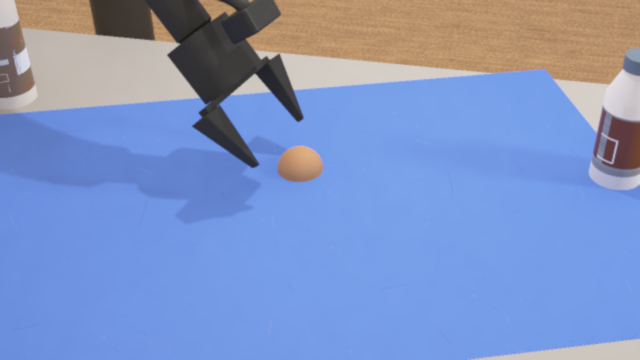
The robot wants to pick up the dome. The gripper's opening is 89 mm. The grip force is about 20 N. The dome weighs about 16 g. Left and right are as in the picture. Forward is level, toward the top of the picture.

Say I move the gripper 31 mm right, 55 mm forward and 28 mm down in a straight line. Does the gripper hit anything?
Yes.
